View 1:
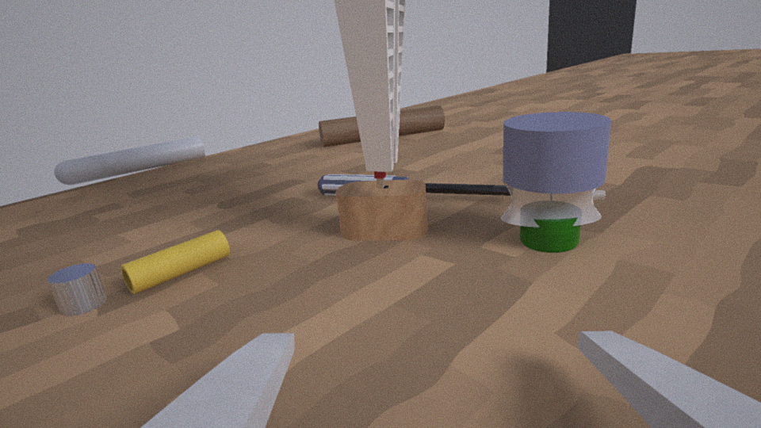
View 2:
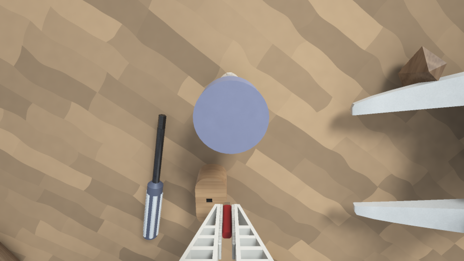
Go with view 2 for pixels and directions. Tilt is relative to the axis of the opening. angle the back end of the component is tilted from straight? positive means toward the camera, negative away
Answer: +2°
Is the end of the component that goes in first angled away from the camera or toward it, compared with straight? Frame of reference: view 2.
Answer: away
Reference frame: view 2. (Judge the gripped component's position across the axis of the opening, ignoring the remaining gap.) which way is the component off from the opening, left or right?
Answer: right
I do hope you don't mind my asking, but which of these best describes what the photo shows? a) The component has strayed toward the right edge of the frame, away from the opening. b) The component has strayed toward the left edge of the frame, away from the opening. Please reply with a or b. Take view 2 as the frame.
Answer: a
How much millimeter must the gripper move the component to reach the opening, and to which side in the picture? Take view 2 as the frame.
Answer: 13.6 mm to the left
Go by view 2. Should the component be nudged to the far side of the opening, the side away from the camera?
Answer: Yes
